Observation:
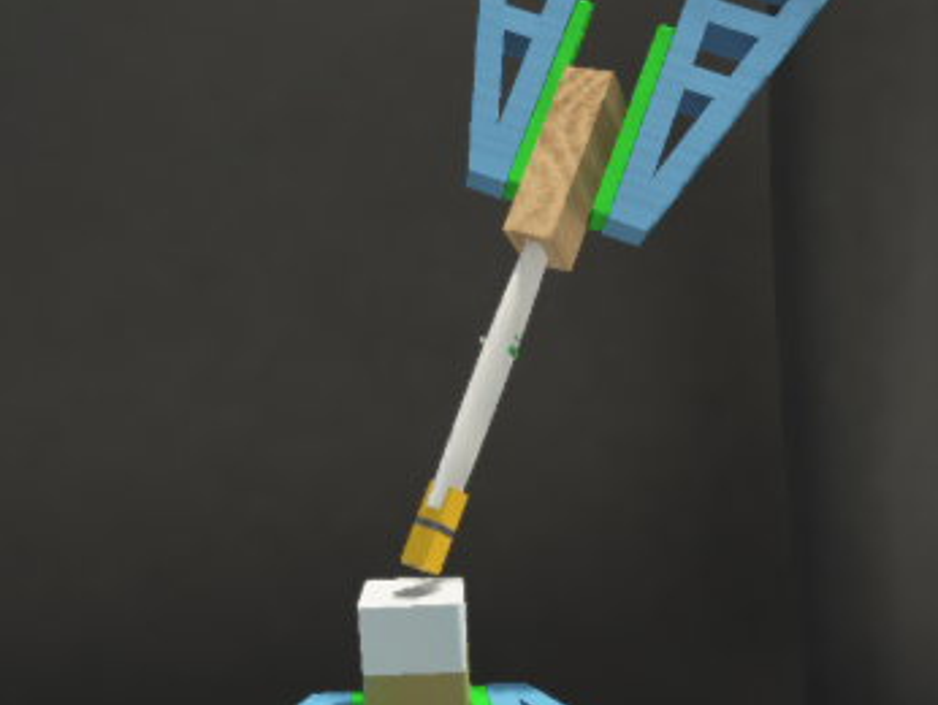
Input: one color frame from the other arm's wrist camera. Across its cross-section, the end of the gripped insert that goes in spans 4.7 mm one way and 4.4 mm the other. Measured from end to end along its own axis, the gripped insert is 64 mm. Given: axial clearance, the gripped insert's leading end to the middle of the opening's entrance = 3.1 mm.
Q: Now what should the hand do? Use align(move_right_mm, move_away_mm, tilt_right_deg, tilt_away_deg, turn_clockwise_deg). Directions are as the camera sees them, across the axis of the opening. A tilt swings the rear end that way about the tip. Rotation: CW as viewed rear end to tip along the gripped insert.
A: align(-0.9, 1.4, -25, -20, -22)
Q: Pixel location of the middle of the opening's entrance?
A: (411, 591)
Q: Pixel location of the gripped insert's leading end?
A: (418, 567)
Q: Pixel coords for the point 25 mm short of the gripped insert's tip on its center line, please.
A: (493, 367)
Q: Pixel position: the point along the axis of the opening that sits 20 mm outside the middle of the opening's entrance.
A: (400, 417)
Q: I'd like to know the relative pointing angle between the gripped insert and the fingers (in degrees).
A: 0
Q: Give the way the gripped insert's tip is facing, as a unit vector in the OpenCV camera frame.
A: [-0.37, 0.89, -0.26]
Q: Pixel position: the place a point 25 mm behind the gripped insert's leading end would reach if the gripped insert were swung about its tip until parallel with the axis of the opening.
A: (403, 346)
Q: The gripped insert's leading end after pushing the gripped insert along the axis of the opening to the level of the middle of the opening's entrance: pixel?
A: (419, 594)
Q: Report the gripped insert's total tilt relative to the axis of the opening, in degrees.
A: 31
